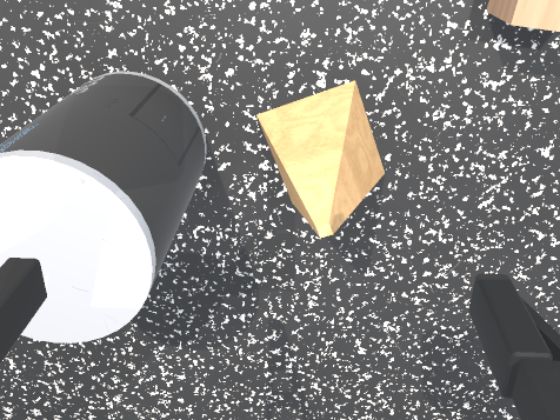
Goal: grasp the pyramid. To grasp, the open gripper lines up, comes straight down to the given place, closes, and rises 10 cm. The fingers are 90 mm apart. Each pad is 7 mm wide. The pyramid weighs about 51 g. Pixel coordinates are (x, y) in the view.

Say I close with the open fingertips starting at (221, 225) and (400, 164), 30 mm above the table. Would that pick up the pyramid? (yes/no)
yes
